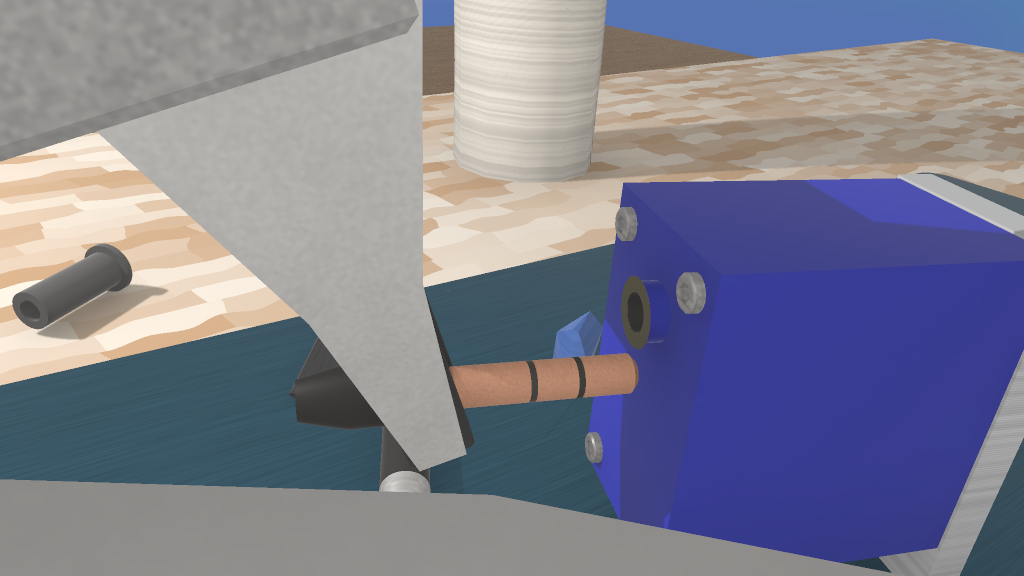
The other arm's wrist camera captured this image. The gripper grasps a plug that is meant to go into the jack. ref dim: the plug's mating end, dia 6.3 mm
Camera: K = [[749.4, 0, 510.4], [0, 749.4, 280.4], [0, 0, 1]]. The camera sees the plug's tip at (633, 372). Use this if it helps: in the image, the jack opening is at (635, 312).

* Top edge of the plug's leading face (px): (631, 358)
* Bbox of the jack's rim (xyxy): [627, 291, 643, 333]
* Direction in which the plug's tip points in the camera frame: [0.97, -0.05, 0.23]
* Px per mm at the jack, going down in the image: 6.3
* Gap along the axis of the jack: 0.8 mm
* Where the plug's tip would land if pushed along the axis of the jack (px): (638, 372)
